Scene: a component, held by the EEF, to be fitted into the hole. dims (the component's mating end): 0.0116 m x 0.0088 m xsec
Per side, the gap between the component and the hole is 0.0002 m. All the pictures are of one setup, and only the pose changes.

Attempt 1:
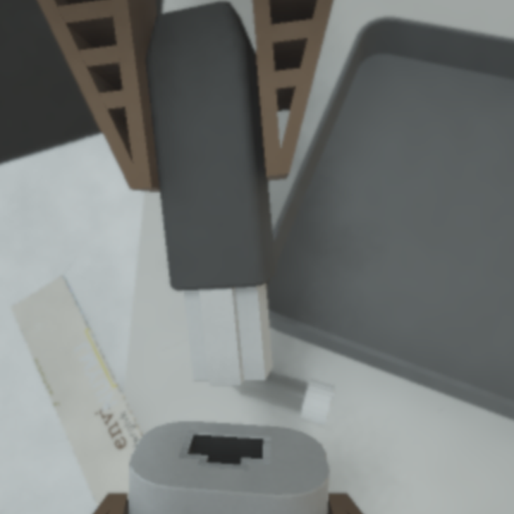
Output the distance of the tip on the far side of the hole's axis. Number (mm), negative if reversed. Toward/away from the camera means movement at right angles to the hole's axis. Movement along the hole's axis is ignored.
1.4
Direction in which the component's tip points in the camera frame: [0.10, 0.99, 0.14]

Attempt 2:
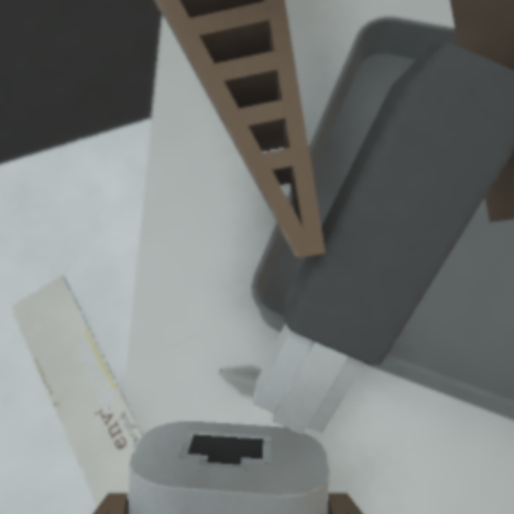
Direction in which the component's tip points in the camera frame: [-0.37, 0.85, 0.39]
